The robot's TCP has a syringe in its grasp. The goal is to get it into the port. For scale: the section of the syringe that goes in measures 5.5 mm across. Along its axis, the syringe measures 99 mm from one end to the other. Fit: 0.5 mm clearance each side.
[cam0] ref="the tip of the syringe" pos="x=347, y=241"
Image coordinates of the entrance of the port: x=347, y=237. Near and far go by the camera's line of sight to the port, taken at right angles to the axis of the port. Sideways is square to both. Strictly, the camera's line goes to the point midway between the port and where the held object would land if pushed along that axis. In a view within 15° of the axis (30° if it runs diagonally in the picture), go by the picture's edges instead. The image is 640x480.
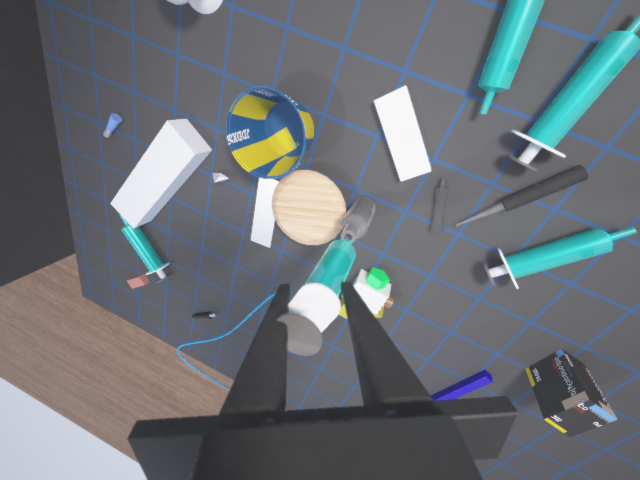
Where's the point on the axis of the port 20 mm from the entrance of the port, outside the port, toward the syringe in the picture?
x=341, y=249
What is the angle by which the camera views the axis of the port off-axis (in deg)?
28.3
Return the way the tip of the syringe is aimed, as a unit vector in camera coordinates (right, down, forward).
[0.31, -0.42, 0.85]
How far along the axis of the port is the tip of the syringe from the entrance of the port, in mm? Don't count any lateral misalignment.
7 mm
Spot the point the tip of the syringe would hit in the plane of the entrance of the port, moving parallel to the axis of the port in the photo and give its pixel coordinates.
x=349, y=237
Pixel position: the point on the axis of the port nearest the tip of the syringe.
x=345, y=241
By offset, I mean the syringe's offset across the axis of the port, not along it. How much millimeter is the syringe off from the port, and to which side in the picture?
1 mm to the right
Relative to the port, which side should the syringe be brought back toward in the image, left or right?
Left
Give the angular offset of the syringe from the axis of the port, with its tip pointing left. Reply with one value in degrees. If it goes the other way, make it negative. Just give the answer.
0.0
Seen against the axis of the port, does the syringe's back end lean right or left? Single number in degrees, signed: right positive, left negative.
0.0
